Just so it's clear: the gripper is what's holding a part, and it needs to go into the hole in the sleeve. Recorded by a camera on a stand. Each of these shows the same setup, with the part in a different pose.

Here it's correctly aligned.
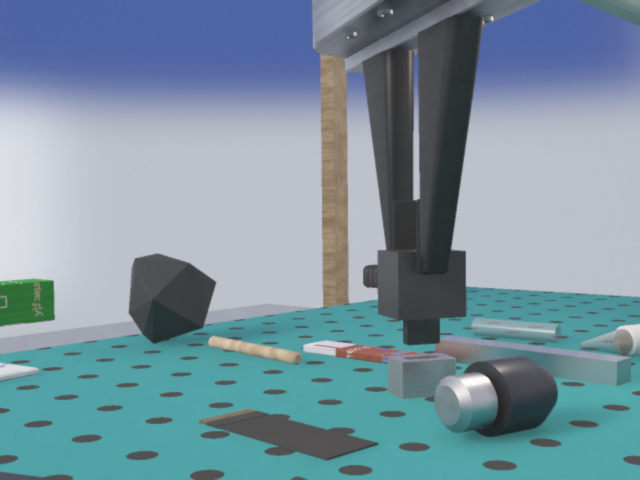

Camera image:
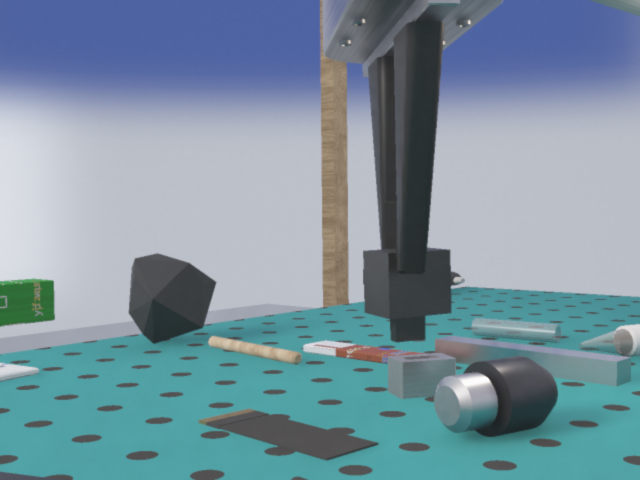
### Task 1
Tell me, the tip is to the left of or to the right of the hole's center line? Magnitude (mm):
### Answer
left, 4.8 mm

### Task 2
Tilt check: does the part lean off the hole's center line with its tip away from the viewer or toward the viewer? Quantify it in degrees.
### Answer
away, 1 deg

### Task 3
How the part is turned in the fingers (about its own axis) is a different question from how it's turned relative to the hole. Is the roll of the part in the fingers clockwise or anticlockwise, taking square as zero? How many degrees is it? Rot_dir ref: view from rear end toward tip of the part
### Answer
anticlockwise, 18 deg

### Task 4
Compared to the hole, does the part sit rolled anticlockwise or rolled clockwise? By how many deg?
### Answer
anticlockwise, 7 deg

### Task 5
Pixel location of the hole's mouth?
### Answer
(421, 357)

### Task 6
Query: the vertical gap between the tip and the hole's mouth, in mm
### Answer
4.7 mm

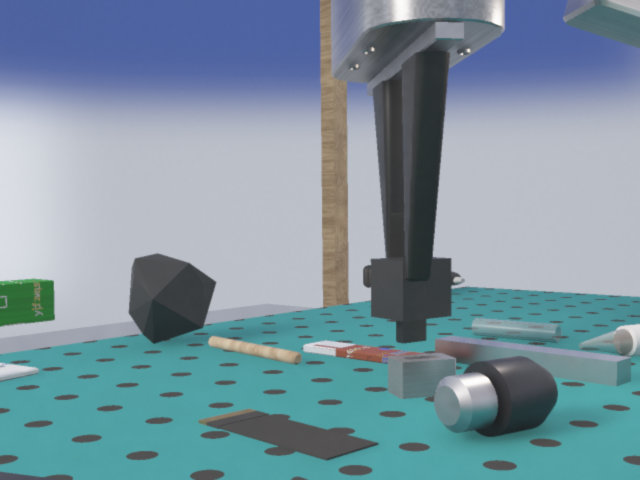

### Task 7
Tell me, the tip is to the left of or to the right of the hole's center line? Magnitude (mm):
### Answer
left, 3.7 mm

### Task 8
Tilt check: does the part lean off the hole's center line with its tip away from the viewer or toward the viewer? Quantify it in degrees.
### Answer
0 deg

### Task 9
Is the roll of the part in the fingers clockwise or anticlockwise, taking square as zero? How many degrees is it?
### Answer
anticlockwise, 29 deg

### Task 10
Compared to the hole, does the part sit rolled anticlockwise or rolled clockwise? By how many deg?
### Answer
anticlockwise, 18 deg

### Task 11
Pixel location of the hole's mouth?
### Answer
(421, 357)

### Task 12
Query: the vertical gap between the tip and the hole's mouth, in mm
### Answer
0.1 mm

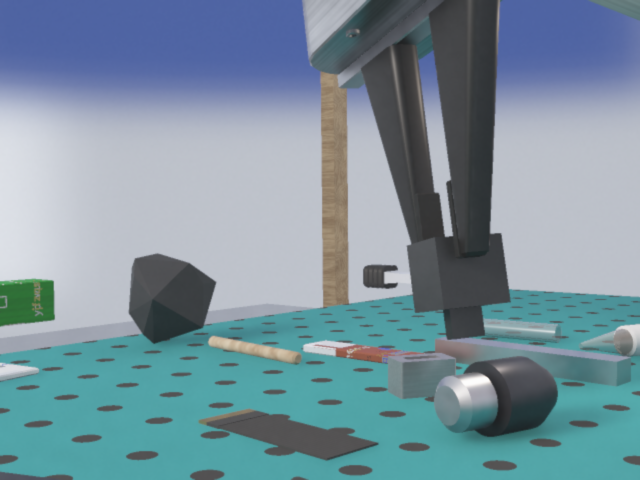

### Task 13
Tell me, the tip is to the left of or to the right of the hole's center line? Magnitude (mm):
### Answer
right, 15.2 mm

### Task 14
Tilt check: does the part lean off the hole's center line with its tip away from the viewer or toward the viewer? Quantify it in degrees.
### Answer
toward, 8 deg

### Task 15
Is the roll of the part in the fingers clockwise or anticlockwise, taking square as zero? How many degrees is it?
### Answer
0 deg

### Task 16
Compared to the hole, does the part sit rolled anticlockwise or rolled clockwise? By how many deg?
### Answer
anticlockwise, 5 deg

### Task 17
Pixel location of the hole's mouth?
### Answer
(421, 357)

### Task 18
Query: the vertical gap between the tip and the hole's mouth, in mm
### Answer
9.8 mm

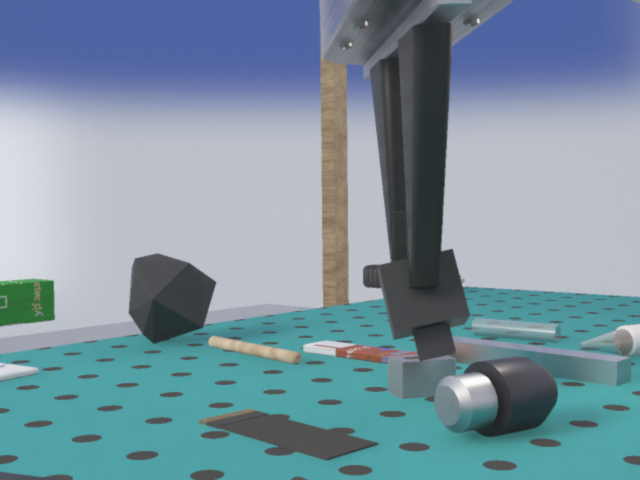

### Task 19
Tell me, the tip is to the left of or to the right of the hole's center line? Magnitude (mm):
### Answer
right, 5.5 mm

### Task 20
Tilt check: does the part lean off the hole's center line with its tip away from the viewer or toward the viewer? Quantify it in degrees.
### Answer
toward, 17 deg

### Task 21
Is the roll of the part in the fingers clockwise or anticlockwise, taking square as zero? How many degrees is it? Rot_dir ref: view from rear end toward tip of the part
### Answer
clockwise, 7 deg

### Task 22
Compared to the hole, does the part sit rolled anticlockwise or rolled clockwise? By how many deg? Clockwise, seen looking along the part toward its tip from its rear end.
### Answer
clockwise, 20 deg

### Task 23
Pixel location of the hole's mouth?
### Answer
(421, 357)

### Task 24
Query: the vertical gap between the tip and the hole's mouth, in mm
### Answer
2.9 mm

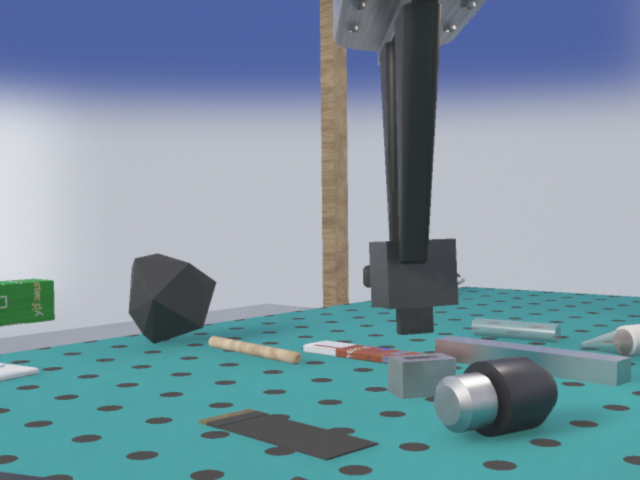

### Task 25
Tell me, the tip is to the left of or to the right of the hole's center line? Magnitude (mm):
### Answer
left, 2.1 mm

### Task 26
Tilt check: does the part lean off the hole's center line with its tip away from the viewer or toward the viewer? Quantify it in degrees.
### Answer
toward, 2 deg

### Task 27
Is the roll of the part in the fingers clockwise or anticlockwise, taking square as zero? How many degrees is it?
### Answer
anticlockwise, 14 deg

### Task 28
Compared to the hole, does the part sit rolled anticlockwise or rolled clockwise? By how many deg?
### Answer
clockwise, 2 deg

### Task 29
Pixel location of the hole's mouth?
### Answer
(421, 357)

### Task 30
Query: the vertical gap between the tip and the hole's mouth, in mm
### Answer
8.6 mm

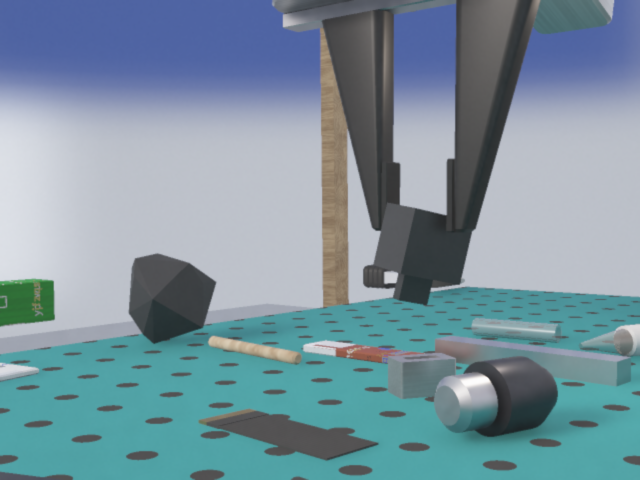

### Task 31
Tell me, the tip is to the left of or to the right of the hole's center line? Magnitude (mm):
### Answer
left, 4.0 mm

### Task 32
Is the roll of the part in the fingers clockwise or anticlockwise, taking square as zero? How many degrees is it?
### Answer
clockwise, 24 deg

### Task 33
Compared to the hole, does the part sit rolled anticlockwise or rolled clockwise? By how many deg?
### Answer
anticlockwise, 9 deg

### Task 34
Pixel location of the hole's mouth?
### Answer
(421, 357)

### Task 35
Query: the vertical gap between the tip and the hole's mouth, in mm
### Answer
19.3 mm

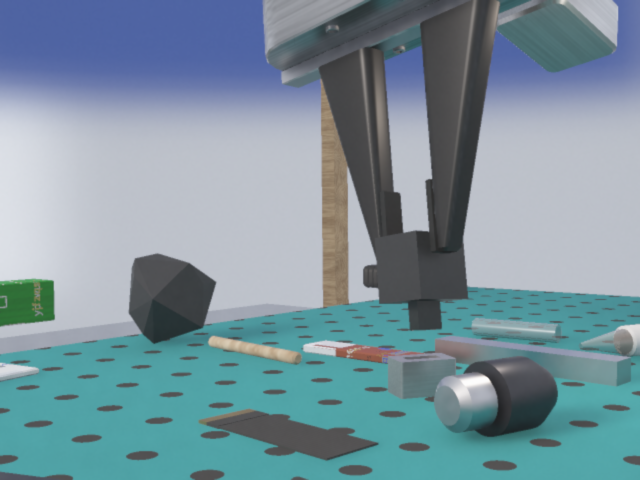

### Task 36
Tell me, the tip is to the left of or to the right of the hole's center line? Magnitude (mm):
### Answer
right, 1.7 mm

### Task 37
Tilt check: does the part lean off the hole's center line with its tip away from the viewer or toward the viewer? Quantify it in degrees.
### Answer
toward, 9 deg

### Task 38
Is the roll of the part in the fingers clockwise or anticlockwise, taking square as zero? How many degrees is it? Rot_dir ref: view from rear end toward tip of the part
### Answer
0 deg

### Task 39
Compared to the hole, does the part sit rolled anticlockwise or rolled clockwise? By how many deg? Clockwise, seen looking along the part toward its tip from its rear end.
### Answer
anticlockwise, 25 deg

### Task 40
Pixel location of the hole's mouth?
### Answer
(421, 357)

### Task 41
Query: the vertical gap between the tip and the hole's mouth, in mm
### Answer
10.5 mm
